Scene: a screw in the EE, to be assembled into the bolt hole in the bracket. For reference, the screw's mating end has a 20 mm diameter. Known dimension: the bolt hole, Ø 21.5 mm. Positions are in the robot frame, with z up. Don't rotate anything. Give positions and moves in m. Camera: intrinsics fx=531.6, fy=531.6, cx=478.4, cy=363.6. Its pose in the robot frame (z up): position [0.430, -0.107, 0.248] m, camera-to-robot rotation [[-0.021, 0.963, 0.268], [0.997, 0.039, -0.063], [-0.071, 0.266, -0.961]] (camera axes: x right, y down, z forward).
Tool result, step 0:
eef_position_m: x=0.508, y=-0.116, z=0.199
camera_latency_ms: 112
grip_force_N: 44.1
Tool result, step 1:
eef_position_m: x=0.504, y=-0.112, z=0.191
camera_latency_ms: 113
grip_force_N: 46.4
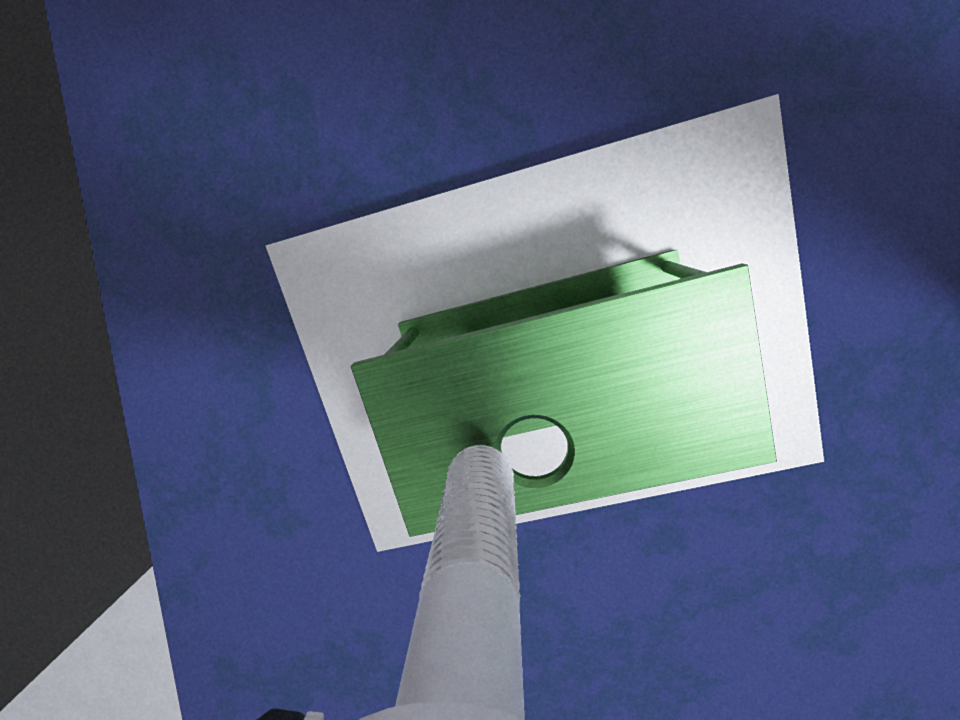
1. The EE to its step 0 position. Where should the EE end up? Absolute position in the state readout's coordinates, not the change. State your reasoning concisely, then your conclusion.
Now at x=0.504, y=-0.112, z=0.191
Move by x=0.004, y=-0.004, z=0.008
x: 0.504 + 0.004 = 0.508
y: -0.112 - 0.004 = -0.116
z: 0.191 + 0.008 = 0.199
Answer: x=0.508, y=-0.116, z=0.199
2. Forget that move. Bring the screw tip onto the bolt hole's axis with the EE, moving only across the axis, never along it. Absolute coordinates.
x=0.502, y=-0.096, z=0.191
